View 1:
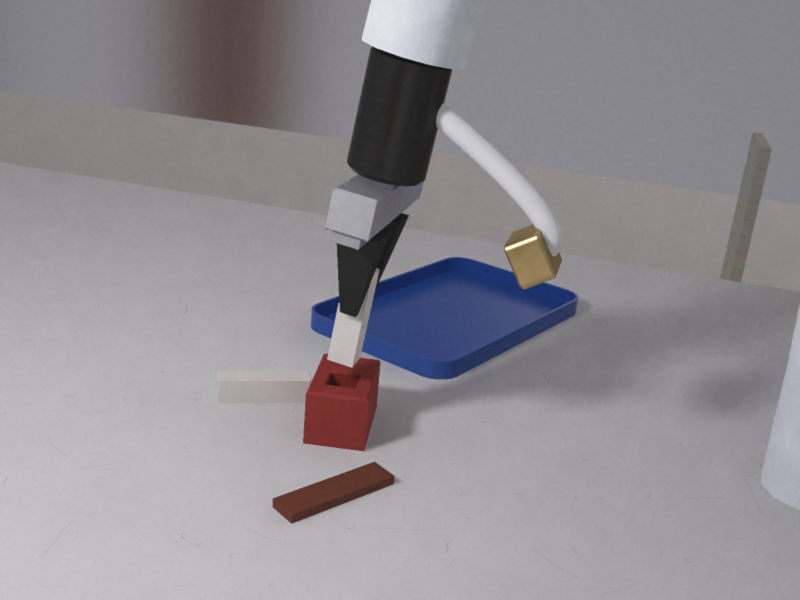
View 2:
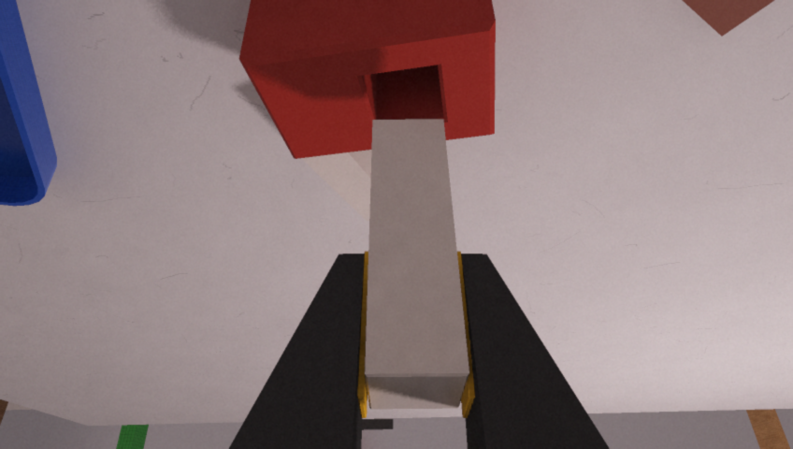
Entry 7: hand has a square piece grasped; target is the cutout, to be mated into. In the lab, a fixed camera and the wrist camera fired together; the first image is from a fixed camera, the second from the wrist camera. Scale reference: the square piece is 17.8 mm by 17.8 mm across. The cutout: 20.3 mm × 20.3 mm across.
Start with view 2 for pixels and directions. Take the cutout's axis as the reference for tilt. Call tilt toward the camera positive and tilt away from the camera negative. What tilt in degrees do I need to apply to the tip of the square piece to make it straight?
+7°

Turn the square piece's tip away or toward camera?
toward

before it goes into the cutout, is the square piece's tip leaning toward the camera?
no

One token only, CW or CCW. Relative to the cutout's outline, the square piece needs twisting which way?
CCW

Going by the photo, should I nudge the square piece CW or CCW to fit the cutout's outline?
Nudge it 9° CCW.

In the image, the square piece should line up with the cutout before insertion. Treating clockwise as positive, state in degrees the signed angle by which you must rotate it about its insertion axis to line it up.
-9°

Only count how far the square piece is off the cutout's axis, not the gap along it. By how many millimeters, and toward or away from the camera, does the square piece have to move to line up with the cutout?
0.8 mm toward the camera.

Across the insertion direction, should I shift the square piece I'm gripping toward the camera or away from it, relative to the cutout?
I should shift it toward the camera.
